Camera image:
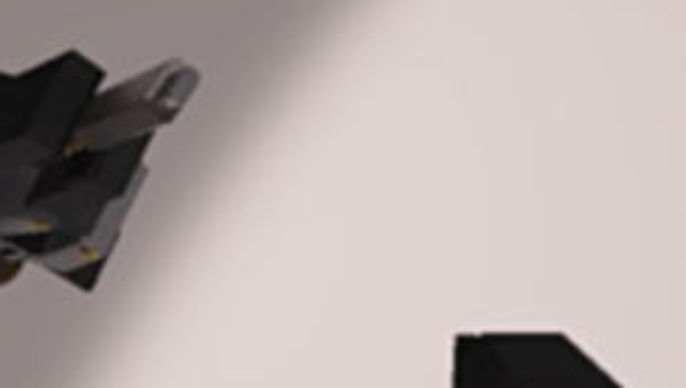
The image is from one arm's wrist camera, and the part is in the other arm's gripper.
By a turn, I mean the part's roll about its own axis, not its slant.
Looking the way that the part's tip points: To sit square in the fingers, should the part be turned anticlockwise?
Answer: No
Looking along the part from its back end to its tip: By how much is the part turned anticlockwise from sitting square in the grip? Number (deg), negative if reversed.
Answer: 7.8
